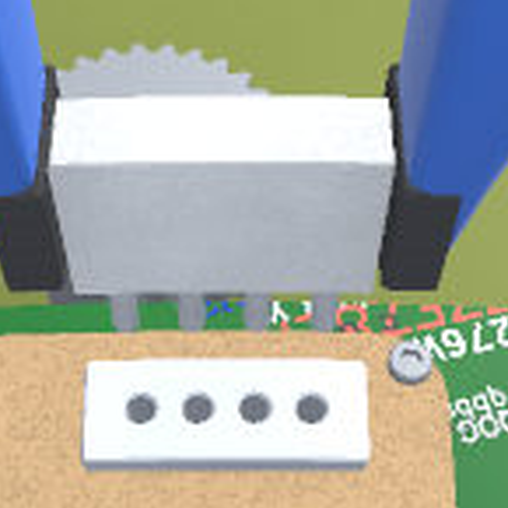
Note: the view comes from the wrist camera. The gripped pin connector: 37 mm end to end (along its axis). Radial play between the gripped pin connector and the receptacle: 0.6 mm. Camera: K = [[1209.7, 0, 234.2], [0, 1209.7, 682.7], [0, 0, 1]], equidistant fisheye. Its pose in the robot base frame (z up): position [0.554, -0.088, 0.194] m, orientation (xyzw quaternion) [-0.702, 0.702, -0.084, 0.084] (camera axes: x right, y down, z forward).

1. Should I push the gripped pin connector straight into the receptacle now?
Yes. It's lined up and straight, so guide it straight in.
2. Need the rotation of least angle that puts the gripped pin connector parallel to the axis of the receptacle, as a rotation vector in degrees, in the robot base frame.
[0, -1, 0]
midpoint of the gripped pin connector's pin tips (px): (224, 321)
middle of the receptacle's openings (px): (225, 407)
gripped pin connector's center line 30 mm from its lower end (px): (221, 171)
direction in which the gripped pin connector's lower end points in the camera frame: [0.00, 0.24, 0.97]
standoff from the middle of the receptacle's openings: 23.6 mm
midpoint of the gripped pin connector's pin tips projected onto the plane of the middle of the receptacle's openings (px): (225, 407)
